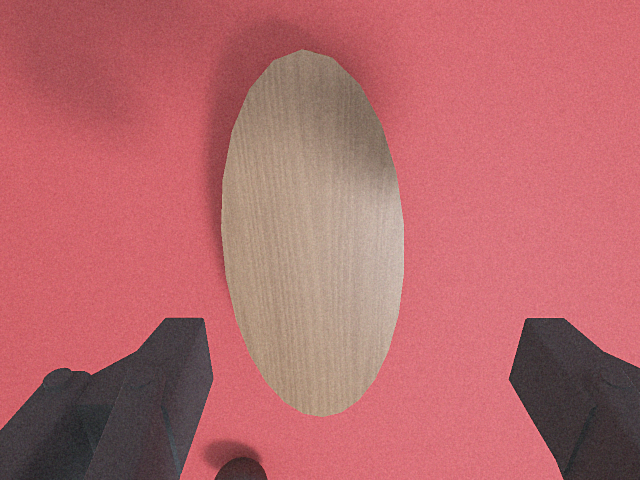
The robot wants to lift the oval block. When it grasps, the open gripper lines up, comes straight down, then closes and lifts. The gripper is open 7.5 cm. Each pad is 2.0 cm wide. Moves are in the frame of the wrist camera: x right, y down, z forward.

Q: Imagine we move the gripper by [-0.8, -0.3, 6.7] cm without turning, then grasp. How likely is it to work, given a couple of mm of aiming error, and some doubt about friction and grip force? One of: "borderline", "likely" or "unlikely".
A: unlikely
